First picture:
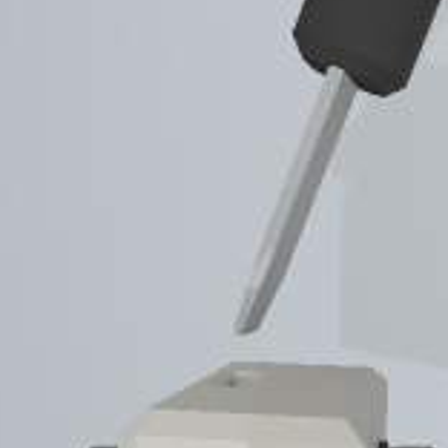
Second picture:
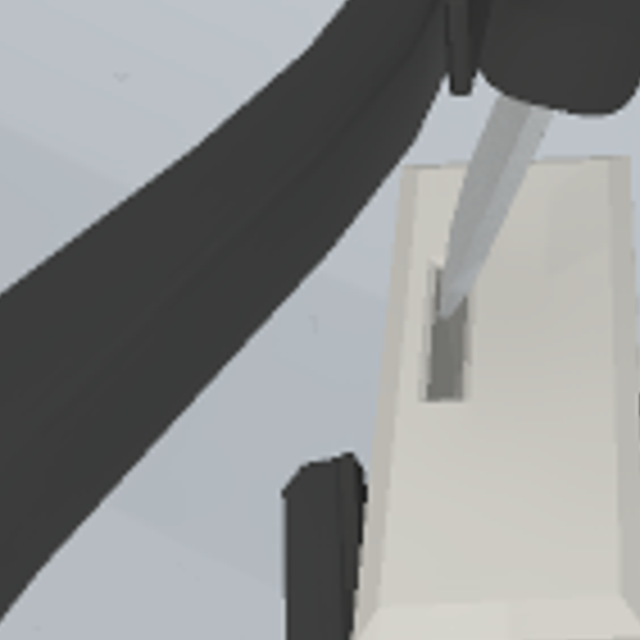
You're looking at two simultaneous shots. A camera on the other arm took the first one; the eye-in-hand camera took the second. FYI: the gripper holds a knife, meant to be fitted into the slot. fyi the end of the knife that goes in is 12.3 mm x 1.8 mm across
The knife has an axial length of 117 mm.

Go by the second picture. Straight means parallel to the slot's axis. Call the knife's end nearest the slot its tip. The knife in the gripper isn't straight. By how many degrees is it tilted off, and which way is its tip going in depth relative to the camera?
5°, tip away from the camera
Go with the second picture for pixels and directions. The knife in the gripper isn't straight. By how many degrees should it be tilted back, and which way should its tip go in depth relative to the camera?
5°, tip toward the camera
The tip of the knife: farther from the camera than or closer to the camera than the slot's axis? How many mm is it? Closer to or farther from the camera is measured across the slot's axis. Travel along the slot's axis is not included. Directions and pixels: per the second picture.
1.7 mm farther
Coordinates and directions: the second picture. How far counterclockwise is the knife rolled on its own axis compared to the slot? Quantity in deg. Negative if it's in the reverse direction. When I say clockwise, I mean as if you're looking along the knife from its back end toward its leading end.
-3
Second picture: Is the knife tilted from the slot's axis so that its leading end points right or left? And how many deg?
20° left
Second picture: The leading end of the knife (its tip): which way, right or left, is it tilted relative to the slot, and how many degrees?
Left, 20°
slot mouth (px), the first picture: (238, 378)
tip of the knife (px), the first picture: (246, 331)
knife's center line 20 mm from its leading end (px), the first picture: (303, 183)
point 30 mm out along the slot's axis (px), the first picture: (242, 136)
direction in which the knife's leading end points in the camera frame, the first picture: [-0.37, 0.91, 0.18]
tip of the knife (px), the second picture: (448, 272)
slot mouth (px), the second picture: (448, 325)
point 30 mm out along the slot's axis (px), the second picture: (411, 123)
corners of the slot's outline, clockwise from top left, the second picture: (435, 262), (468, 261), (461, 393), (425, 395)
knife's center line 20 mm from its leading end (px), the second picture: (505, 145)
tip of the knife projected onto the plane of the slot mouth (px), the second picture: (455, 307)
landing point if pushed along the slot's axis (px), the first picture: (245, 376)
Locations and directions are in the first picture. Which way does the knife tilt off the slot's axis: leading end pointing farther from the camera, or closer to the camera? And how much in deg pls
5° farther
